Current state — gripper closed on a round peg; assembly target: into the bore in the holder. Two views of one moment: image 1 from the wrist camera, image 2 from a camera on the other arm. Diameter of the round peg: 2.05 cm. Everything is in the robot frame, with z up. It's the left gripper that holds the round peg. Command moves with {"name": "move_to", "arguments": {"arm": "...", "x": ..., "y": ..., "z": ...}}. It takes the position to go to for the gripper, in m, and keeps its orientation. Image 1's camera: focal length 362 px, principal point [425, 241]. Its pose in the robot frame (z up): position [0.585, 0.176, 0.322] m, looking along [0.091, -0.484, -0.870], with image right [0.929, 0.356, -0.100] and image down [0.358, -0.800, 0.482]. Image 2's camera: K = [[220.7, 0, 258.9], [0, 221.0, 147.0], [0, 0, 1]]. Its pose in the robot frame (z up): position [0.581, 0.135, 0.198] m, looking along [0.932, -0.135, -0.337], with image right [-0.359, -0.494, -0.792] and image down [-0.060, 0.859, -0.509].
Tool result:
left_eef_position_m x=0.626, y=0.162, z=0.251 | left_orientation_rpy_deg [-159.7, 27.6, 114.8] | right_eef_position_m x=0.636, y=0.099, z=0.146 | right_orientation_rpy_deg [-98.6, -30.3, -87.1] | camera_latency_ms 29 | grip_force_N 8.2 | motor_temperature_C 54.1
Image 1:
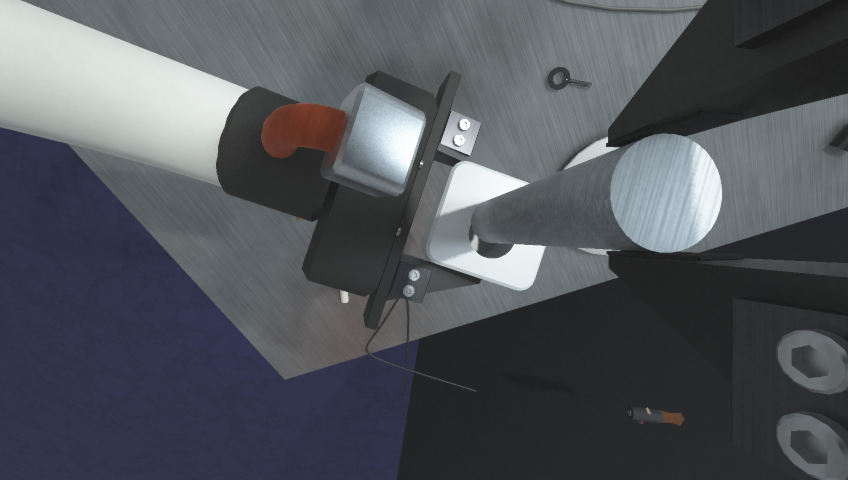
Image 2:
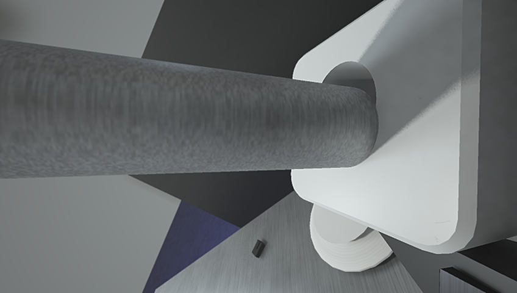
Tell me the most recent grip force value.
8.2 N
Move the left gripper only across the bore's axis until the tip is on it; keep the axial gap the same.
{"name": "move_to", "arguments": {"arm": "left", "x": 0.628, "y": 0.157, "z": 0.254}}
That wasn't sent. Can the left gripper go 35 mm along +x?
{"name": "move_to", "arguments": {"arm": "left", "x": 0.661, "y": 0.162, "z": 0.251}}
